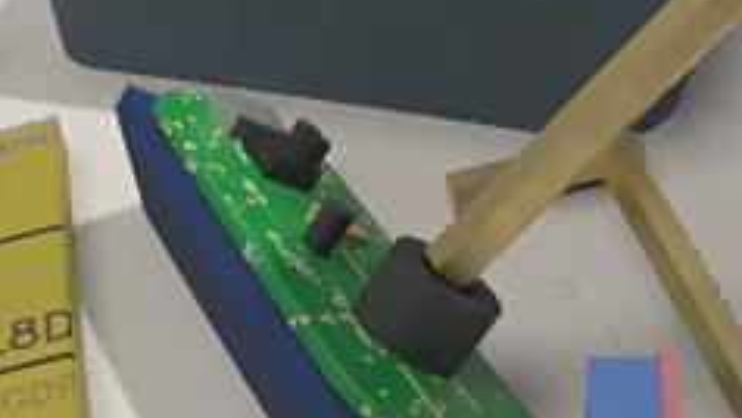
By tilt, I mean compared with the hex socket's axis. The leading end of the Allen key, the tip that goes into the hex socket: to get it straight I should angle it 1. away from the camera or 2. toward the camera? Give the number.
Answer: 2

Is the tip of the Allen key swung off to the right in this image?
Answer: No.

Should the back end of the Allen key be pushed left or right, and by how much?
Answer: Left, 8°

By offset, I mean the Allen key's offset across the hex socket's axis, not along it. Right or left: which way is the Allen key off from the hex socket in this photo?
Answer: It's off to the left.

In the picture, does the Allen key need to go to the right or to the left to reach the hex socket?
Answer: It needs to go to the right.

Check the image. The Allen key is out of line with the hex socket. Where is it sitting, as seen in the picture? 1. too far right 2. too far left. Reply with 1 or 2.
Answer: 2
